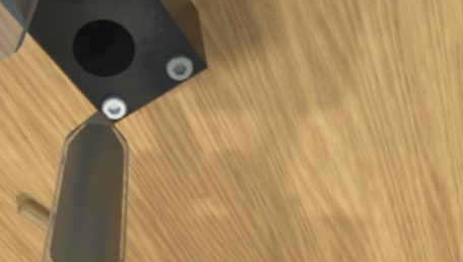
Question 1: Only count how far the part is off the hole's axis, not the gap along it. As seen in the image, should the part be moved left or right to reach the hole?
Left

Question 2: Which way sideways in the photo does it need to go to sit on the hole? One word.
left
